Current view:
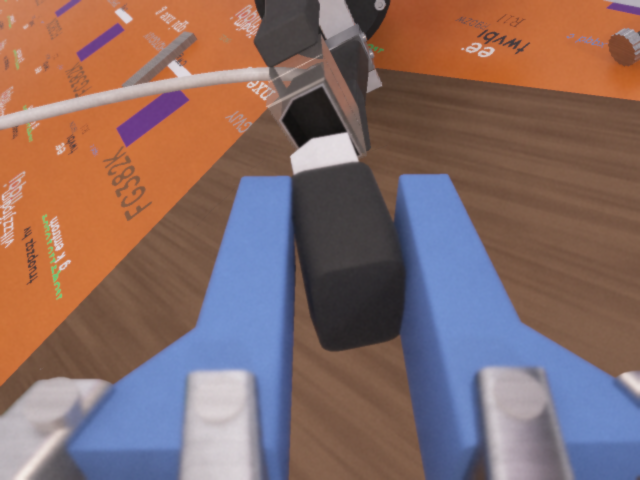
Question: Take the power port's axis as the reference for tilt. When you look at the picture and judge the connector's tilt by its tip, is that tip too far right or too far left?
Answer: The tip is too far left.
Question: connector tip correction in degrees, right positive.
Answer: 8
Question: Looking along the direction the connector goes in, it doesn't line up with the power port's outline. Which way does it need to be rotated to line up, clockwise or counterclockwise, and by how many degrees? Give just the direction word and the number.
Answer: counterclockwise 21
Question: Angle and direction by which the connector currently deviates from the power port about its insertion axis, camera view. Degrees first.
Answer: 21° clockwise
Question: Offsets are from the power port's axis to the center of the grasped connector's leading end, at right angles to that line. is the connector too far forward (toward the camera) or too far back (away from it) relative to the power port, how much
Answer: too far forward, 1.8 mm
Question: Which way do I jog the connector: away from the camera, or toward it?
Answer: away
